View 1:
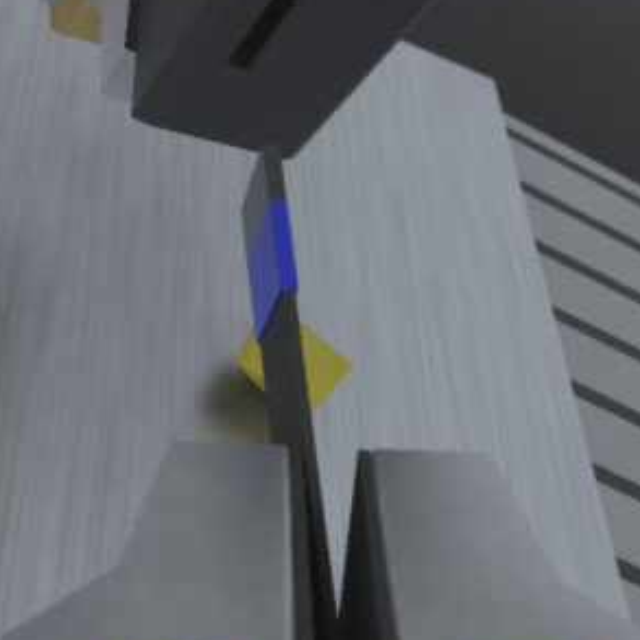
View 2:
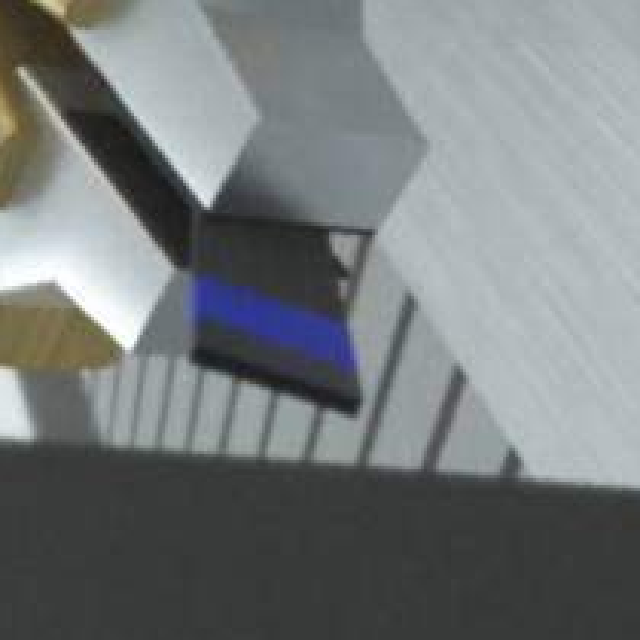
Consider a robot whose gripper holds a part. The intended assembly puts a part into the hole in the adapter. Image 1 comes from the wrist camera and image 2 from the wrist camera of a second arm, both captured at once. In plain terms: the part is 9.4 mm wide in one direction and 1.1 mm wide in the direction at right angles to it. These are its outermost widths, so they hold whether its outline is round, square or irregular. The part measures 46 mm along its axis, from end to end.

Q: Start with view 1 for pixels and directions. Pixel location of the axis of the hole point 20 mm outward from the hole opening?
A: x=256, y=288

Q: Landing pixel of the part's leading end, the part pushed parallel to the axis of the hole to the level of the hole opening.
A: x=262, y=33

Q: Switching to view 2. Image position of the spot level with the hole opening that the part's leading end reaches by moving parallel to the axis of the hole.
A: x=282, y=523

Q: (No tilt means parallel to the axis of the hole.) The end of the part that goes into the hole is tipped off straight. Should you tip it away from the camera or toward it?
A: away

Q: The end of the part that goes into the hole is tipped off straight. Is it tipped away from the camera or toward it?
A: toward

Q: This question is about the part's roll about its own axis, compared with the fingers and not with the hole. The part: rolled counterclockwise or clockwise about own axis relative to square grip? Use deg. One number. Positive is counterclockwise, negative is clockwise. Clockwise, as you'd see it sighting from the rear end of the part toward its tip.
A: -6

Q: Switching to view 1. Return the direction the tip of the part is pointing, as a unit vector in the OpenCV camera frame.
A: [-0.11, -0.92, 0.38]

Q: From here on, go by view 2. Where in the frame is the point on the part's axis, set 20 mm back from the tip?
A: x=264, y=246

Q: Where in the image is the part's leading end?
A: x=276, y=381

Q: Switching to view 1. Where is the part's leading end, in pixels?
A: x=259, y=178

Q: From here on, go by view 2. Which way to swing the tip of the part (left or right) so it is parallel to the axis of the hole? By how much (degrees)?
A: Left, 1 deg

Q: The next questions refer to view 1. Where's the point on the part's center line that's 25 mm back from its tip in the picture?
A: x=305, y=556

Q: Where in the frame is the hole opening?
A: x=262, y=33

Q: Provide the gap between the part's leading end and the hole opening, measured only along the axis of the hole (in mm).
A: 11.9 mm

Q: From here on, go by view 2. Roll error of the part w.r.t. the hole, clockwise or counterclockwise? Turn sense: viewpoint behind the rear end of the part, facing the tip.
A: Counterclockwise

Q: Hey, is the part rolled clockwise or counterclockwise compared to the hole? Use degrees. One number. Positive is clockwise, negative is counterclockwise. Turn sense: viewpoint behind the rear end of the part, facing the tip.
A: -15

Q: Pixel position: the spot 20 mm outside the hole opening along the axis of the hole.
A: x=272, y=302

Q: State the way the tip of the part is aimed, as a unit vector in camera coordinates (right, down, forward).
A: [-0.02, 0.37, -0.93]

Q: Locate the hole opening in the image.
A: x=282, y=523

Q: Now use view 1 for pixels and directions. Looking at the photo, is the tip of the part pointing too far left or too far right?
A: It's pointing too far left.
